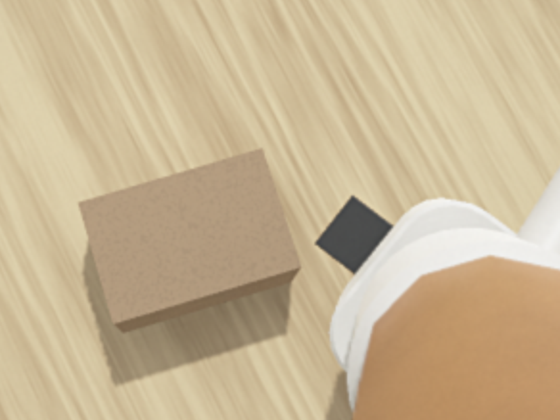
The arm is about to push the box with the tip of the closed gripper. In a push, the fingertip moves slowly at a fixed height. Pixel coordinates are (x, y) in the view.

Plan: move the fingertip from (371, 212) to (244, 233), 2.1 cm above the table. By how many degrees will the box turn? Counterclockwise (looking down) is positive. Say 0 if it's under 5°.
0
